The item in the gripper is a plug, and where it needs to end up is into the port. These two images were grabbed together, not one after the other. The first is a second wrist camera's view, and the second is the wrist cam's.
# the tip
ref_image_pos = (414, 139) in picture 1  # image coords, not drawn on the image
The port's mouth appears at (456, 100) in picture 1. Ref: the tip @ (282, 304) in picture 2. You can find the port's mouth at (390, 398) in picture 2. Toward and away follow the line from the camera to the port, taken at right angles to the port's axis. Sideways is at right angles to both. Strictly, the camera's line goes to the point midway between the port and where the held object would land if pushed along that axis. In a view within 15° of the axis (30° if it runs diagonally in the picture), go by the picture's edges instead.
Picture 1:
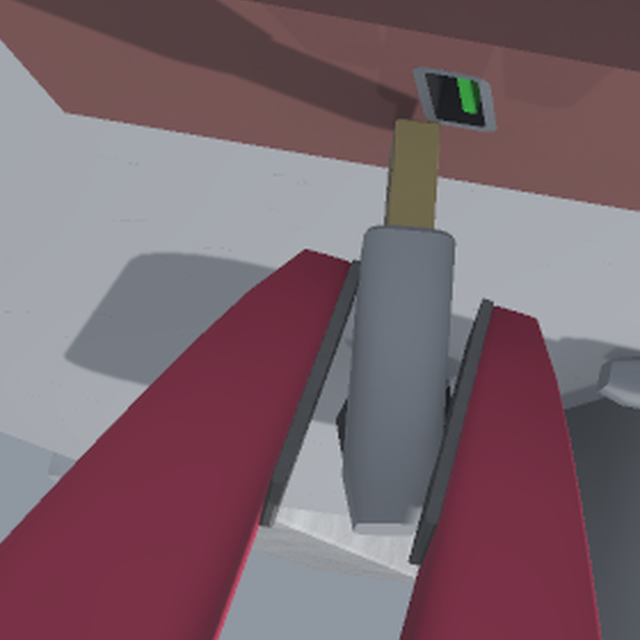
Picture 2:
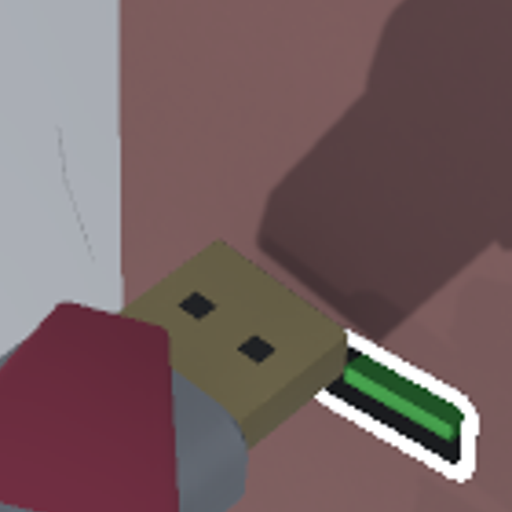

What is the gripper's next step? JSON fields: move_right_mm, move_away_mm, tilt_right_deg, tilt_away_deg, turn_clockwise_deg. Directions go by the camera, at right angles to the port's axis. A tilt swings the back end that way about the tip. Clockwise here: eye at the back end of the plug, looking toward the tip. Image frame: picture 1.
{"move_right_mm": 3.3, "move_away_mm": -9.0, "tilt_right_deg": -8, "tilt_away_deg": 2, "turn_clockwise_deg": -10}
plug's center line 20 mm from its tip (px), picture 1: (401, 322)
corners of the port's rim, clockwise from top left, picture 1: (424, 71), (478, 80), (486, 128), (436, 119)
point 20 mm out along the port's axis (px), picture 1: (416, 288)
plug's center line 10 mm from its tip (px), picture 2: (180, 384)
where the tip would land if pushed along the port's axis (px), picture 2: (301, 292)
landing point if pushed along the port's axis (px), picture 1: (418, 122)
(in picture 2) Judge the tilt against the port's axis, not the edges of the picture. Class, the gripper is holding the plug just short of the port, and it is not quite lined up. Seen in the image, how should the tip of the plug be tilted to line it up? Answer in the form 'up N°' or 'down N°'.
down 5.1°
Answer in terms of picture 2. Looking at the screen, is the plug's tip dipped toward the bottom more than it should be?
No
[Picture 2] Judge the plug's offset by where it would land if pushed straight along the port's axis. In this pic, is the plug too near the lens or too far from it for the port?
Too far
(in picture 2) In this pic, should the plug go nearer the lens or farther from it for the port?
Nearer
